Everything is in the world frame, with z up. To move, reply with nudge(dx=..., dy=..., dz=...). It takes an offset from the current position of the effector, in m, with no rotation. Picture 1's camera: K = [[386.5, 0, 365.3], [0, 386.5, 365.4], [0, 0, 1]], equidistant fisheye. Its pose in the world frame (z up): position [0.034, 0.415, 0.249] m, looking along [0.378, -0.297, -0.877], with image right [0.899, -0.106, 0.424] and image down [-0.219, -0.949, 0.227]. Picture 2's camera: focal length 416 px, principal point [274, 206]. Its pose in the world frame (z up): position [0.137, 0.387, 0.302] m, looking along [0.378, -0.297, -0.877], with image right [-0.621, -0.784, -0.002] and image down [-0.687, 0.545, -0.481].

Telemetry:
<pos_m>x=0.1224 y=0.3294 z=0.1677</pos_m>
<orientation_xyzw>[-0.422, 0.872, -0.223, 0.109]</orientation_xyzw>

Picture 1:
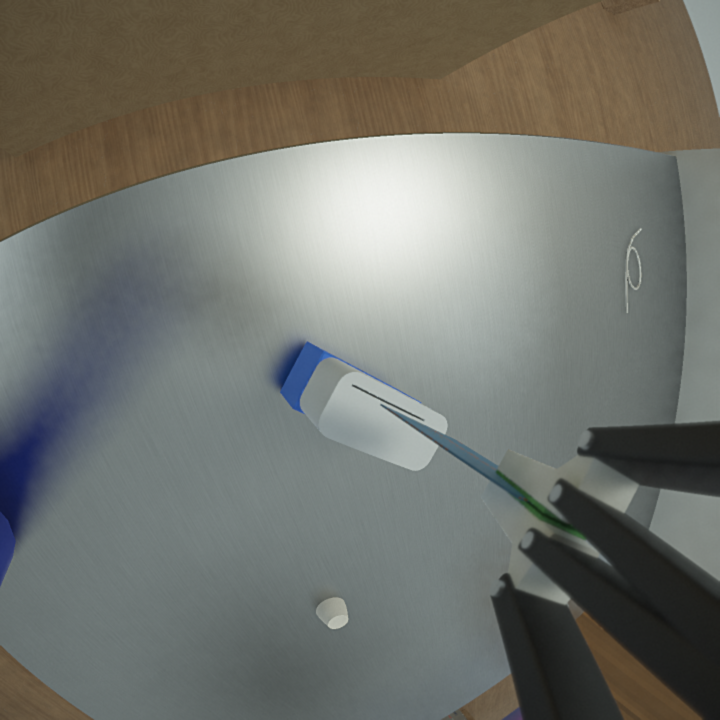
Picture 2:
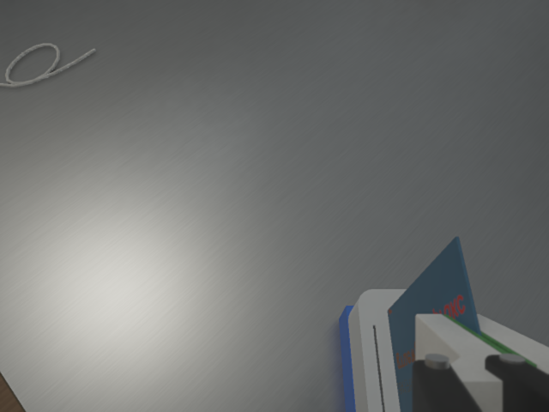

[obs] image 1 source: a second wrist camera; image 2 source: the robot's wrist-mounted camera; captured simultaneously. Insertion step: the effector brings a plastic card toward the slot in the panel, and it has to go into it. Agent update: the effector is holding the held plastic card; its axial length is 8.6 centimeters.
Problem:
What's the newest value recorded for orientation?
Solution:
[-0.422, 0.872, -0.223, 0.109]
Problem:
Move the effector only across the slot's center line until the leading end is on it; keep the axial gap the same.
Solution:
nudge(dx=0.0000, dy=0.0000, dz=0.0000)
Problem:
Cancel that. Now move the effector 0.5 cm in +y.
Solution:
nudge(dx=0.0000, dy=0.0050, dz=0.0000)
